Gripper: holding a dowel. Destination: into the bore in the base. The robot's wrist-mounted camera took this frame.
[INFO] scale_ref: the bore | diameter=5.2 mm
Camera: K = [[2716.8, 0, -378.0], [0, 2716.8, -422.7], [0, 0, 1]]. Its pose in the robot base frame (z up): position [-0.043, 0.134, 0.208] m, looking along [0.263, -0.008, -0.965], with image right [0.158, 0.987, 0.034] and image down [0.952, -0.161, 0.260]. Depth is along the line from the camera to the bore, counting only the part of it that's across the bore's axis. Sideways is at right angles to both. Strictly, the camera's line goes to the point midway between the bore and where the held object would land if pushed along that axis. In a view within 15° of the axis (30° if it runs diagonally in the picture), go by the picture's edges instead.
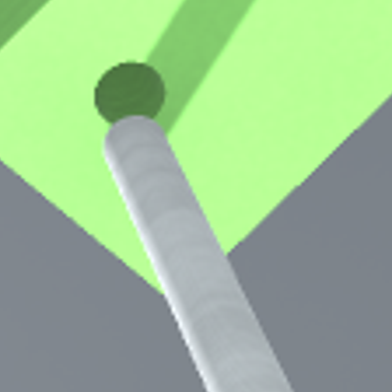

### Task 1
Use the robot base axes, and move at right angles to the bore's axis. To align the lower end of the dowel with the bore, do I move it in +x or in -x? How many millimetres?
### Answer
-x, 3 mm
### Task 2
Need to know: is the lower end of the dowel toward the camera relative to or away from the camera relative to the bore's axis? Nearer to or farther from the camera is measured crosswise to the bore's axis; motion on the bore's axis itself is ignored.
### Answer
away
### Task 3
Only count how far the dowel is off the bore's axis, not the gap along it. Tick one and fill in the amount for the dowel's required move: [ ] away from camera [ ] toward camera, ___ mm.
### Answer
Toward camera, 3 mm
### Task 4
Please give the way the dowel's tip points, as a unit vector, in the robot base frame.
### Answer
[0.00, 0.00, -1.00]
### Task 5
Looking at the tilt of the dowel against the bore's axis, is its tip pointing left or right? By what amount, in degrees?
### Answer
0°
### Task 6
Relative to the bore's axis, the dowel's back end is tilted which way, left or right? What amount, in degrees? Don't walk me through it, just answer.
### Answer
0°
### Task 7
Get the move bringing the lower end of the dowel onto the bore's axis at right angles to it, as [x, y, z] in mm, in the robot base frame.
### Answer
[-3.3, 0.3, 0.0]
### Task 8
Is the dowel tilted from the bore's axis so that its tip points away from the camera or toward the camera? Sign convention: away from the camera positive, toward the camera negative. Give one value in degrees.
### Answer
0
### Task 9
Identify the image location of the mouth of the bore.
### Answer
[129, 94]
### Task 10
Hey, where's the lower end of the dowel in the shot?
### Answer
[134, 145]
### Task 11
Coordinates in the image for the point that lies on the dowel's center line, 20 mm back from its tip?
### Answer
[201, 289]
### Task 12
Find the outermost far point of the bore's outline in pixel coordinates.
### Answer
[143, 124]
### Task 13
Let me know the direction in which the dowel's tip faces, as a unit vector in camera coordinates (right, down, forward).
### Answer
[-0.03, -0.26, 0.96]
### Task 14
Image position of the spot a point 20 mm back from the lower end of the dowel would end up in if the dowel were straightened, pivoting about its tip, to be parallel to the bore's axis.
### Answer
[201, 289]
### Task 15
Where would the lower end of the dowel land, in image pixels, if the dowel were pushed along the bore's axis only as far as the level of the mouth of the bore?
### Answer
[131, 137]
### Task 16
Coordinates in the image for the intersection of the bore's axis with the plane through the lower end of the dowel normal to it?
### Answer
[133, 102]
